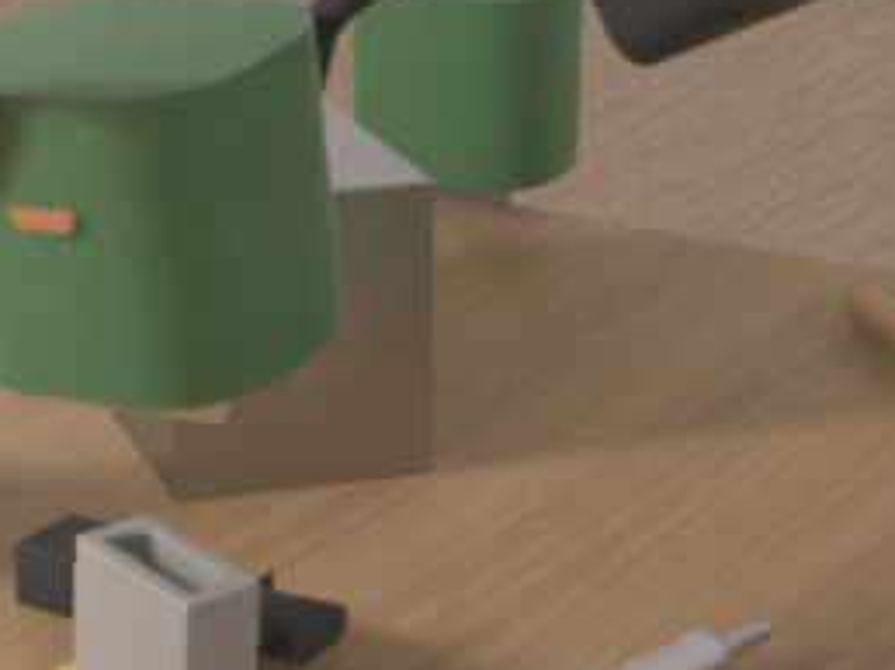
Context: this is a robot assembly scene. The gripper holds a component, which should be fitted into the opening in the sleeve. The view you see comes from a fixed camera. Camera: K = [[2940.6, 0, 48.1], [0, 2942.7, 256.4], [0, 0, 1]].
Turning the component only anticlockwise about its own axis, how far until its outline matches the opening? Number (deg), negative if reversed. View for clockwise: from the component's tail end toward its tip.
-20
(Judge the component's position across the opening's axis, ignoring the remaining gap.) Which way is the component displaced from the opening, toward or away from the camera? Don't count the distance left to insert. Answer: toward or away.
toward
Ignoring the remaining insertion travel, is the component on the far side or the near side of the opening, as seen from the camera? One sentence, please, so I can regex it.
It is on the near side.
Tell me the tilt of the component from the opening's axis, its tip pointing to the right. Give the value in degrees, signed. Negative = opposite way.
9
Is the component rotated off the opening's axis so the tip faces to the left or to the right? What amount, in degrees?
Right, 9°
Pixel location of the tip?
(170, 407)
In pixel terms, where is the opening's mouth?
(166, 558)
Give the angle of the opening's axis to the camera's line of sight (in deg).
63°
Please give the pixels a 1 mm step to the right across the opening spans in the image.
5.9
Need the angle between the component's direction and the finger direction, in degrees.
24°
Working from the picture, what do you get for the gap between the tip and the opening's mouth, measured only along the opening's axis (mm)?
31 mm
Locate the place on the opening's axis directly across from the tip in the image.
(171, 392)
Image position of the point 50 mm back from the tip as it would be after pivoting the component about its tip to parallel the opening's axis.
(179, 119)
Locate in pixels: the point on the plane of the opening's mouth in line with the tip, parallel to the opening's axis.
(165, 575)
